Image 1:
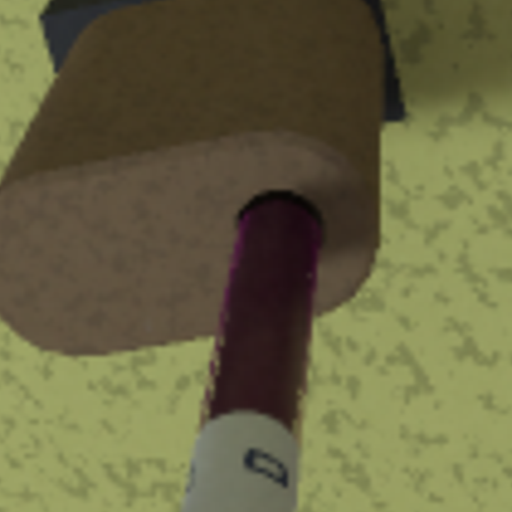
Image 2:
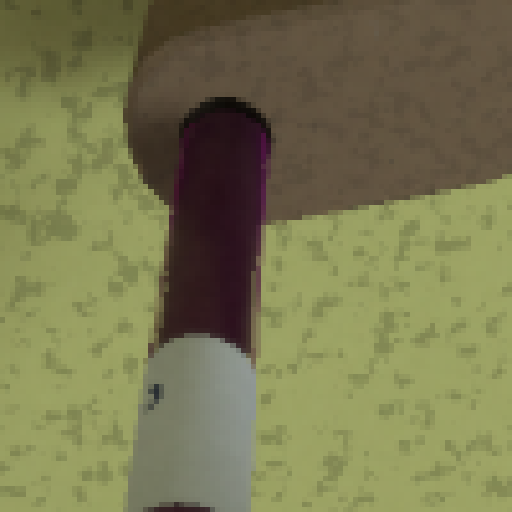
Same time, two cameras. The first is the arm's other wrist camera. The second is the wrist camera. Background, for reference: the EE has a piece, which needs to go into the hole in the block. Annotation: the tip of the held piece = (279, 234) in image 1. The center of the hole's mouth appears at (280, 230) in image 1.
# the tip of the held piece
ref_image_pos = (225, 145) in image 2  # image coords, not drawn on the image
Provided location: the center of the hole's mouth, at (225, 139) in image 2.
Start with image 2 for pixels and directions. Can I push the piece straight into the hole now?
Yes. It's lined up and straight, so slide it straight in.
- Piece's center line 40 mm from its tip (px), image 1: (247, 452)
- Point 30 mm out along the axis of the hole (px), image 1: (258, 382)
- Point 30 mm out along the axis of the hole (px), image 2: (207, 300)
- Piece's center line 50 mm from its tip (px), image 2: (192, 454)
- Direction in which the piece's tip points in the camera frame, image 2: [-0.05, -0.44, 0.90]
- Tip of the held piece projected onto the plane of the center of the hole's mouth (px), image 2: (226, 140)
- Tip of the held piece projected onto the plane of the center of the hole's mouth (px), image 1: (279, 230)

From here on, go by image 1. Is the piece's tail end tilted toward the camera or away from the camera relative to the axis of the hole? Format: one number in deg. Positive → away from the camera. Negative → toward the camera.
0
